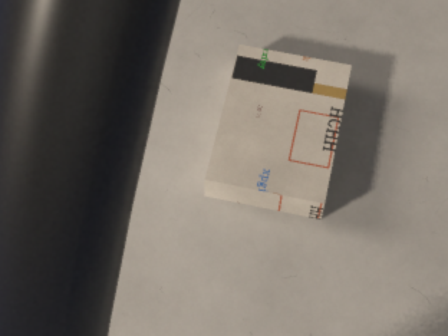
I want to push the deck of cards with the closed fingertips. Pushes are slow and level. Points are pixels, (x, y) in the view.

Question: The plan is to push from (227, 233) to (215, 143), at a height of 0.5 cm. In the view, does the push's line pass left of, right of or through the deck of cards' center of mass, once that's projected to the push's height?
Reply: Left of it

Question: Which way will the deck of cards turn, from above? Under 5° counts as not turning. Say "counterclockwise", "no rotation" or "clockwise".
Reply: clockwise
